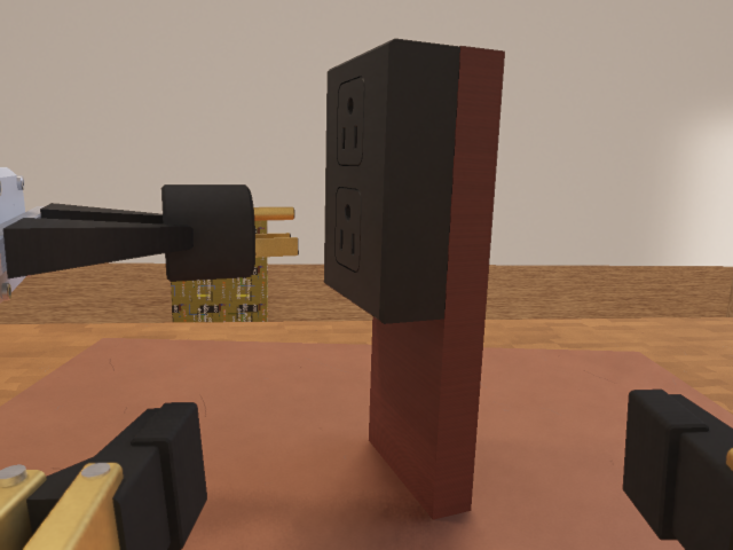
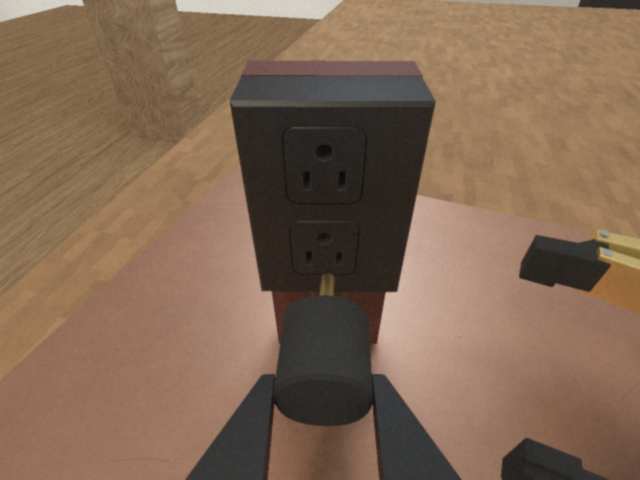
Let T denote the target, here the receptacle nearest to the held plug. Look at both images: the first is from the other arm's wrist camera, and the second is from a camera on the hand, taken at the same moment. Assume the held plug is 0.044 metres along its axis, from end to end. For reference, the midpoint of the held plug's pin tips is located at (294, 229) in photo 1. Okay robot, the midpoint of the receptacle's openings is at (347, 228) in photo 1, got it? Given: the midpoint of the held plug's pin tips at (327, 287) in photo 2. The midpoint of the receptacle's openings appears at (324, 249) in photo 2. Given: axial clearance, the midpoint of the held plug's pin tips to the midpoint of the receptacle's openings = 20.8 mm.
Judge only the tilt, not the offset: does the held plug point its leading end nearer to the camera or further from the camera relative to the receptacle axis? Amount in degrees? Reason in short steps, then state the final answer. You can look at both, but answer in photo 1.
If it were straight, the held plug would be seen about 76° from end-on
It's seen about 78° from end-on
Its rear end leans 78 - 76 = 2° further from the camera, so its leading end points nearer to the camera
Answer: 2 deg nearer
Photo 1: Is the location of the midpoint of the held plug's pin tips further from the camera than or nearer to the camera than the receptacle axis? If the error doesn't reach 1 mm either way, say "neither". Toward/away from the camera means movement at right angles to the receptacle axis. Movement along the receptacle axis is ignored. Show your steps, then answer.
Photo 1: leading end at (294, 229), receptacle at (347, 228)
Photo 2: leading end at (327, 287), receptacle at (324, 249)
Let g be the gap along the axis, d the offset away from photo 1's camera, and s the offset downward in photo 1
s ≈ 0.2 mm
In photo 1 it looks 19.0 mm out along the axis: 0.94 g + 0.34 d = 19.0
In photo 2 it looks 1.4 mm across the axis (right is positive): -0.99 d + 0.12 s = 1.4
Solving: g = 20.7 mm, d = -1.4 mm
Answer: nearer
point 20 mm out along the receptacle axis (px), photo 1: (295, 229)
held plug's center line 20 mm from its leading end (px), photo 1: (237, 231)
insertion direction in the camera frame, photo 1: [0.93, -0.04, 0.37]
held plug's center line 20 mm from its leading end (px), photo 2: (325, 333)
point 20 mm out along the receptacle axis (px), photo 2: (323, 286)
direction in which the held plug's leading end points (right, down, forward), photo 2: [0.04, -0.68, 0.73]
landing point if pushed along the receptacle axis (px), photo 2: (327, 249)
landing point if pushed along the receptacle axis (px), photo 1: (348, 228)
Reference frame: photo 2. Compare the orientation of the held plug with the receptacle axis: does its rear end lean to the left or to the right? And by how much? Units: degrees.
2 deg left
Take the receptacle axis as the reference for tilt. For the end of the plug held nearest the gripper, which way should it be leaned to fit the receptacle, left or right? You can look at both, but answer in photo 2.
right
